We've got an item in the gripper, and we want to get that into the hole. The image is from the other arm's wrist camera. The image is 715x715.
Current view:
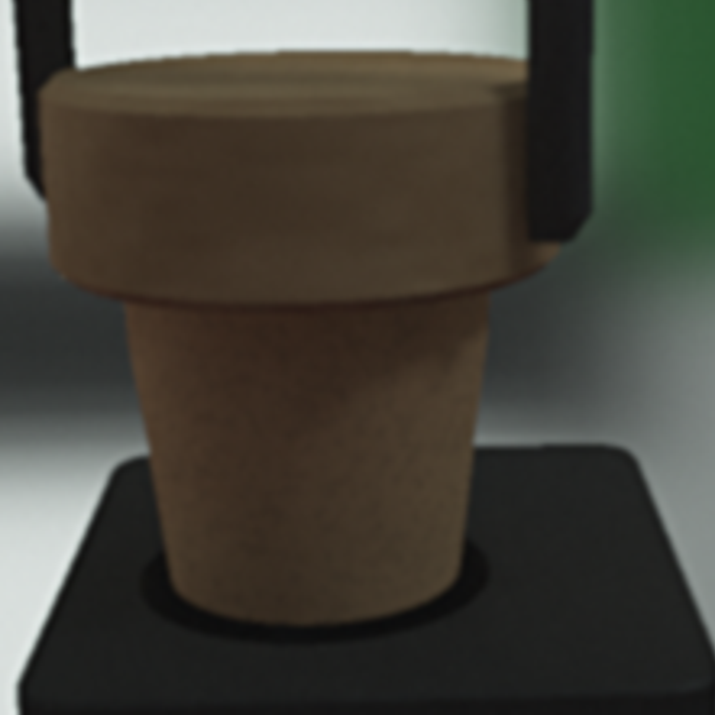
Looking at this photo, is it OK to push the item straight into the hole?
Yes. It's lined up and straight, so slide it straight in.
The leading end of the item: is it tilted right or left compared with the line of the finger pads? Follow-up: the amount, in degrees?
0°
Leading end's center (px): (316, 567)
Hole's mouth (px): (315, 571)
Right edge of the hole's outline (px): (489, 563)
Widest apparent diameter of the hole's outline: 352 px
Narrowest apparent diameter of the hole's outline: 133 px
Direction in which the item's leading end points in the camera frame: [0.01, 0.98, 0.20]
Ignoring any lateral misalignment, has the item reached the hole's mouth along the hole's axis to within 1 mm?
Yes
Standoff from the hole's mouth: 0.3 mm
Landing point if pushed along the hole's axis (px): (316, 571)
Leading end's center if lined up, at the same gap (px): (315, 567)
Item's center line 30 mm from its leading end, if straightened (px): (304, 181)
